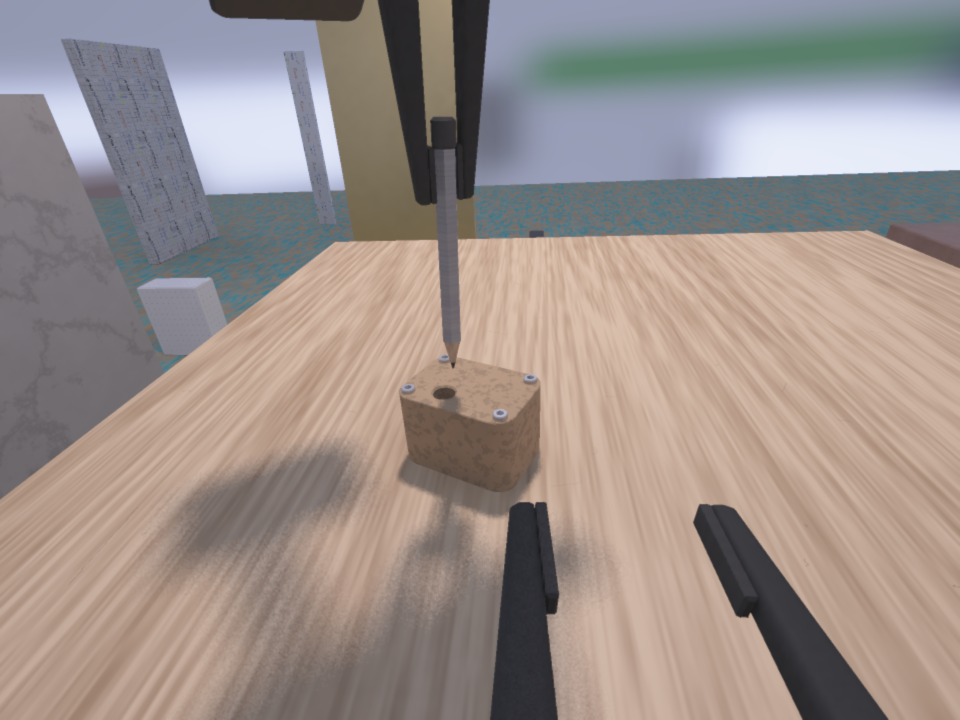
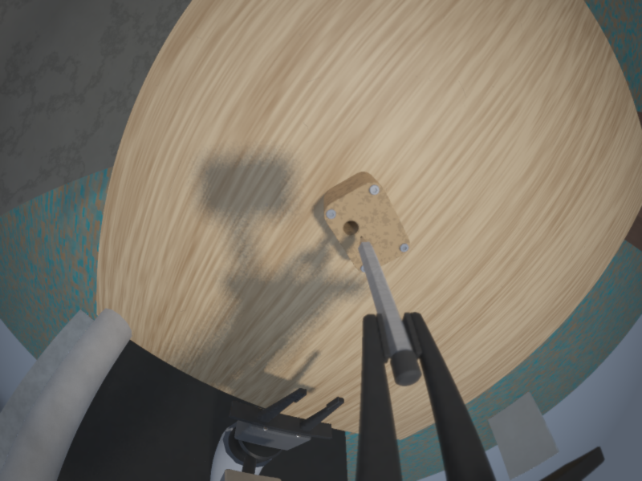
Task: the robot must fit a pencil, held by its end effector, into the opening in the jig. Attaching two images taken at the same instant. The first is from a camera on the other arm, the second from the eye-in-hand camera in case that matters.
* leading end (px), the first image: [453, 368]
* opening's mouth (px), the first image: [444, 392]
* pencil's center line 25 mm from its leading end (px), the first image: [451, 314]
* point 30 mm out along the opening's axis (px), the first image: [437, 329]
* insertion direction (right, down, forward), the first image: [0.05, 0.87, 0.49]
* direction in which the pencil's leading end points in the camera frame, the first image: [0.01, 0.87, 0.49]
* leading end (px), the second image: [361, 236]
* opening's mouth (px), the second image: [351, 228]
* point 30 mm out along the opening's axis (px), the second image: [356, 251]
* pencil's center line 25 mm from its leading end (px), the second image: [369, 258]
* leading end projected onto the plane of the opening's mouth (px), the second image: [358, 229]
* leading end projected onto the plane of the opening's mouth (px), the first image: [455, 389]
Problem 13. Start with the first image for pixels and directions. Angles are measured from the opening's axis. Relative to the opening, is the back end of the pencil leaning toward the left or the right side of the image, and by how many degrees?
Toward the right side, 2 degrees
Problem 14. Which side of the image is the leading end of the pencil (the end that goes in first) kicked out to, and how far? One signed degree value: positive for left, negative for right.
2°
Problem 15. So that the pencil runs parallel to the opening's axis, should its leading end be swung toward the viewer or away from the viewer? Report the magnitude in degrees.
toward, 1°
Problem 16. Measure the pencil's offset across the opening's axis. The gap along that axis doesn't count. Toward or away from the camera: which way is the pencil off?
Away from the camera
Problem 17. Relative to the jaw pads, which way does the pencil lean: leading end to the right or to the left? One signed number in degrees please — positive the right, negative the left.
-2
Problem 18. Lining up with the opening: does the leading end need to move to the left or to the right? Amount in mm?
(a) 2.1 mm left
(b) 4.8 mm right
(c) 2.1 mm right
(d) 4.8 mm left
d
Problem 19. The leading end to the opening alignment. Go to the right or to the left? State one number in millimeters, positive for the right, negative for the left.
-4.8
